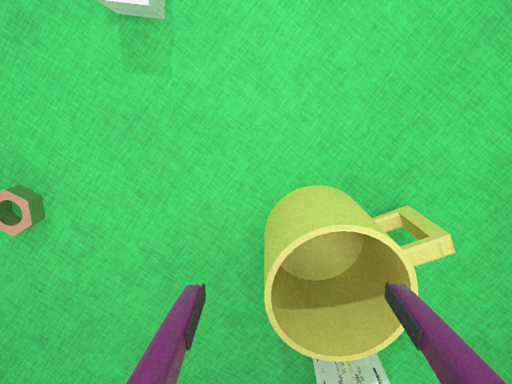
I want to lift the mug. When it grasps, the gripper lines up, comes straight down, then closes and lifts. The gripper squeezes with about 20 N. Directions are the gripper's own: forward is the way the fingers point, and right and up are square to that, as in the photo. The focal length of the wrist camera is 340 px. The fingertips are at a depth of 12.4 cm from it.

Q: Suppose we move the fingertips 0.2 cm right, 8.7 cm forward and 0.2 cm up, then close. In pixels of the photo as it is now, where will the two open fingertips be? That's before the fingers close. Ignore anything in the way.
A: (233, 213) and (339, 212)

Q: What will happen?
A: A finger hits the mug on the way in.

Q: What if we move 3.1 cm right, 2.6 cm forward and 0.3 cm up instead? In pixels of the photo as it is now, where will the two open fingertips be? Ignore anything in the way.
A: (286, 253) and (436, 252)

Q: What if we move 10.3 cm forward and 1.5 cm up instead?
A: (231, 187) and (331, 185)

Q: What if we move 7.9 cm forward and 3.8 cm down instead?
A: (230, 278) and (336, 278)

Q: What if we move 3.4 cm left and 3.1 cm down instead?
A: (123, 362) and (290, 362)

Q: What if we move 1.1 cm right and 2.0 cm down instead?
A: (237, 338) and (411, 337)

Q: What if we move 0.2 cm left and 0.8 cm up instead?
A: (198, 272) and (379, 271)
